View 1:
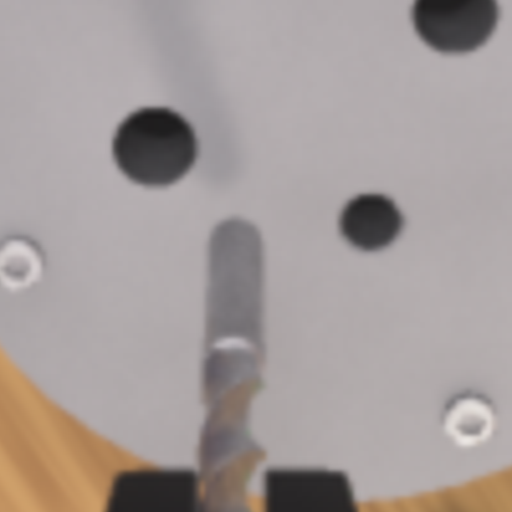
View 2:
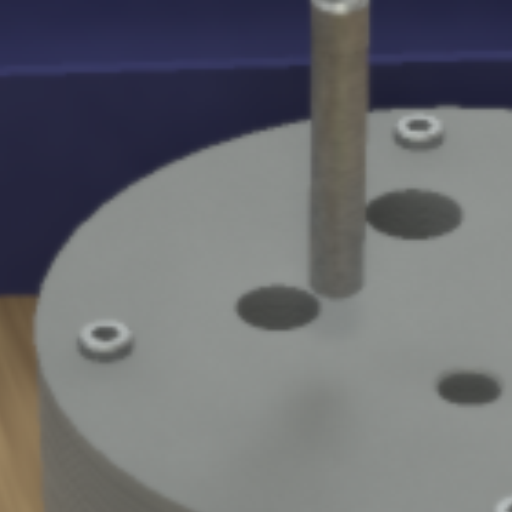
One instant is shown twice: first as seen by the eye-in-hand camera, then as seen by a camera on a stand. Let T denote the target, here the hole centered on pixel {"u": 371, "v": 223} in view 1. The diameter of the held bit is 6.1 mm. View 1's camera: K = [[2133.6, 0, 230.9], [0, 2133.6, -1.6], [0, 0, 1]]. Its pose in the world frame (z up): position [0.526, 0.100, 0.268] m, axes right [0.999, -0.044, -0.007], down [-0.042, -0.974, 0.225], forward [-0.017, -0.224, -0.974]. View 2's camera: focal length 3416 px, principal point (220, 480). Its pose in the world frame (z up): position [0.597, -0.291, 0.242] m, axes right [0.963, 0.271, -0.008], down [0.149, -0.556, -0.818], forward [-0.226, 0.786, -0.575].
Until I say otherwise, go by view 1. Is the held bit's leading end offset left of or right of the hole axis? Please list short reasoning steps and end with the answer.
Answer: Leading end at (235, 242), hole at (371, 223)
Gap along the axis ≈ 9.3 mm
Pushed straight in, it lands at (235, 215)
Its miss has a component of 134.5 px left
Scale that way ≈ 8.65 px/mm
Offset = 134.5 / 8.65 = 15.5 mm
Answer: Left

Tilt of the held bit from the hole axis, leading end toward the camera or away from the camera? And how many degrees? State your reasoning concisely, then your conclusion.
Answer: Leading end at (235, 242)
50 mm back along its center line: (232, 431)
If it were straight, that would be at (232, 431)
The difference has a component of 0.0 px toward the camera
At about 10.5 px/mm, that's 0.0 / 10.5 = 0.0 mm
Its rear end leans asin(0.0 / 50) = 0° that way
Answer: 0°

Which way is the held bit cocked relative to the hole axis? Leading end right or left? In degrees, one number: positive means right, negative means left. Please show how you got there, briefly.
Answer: Leading end at (235, 242)
50 mm back along its center line: (232, 431)
If it were straight, that would be at (232, 431)
The difference has a component of 0.0 px right
At about 11.28 px/mm, that's 0.0 / 11.28 = 0.0 mm
Its rear end leans asin(0.0 / 50) = 0° that way
Answer: 0
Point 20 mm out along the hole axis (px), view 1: (382, 284)
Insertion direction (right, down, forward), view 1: [0.01, -0.22, 0.97]
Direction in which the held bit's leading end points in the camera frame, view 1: [0.01, -0.22, 0.97]
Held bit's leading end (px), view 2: (336, 287)
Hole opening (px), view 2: (469, 385)
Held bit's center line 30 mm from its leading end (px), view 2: (339, 46)
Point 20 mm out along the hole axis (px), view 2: (475, 230)
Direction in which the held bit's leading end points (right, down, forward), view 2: [0.01, 0.82, 0.58]
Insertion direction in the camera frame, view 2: [0.01, 0.82, 0.58]
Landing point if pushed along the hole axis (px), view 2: (335, 357)
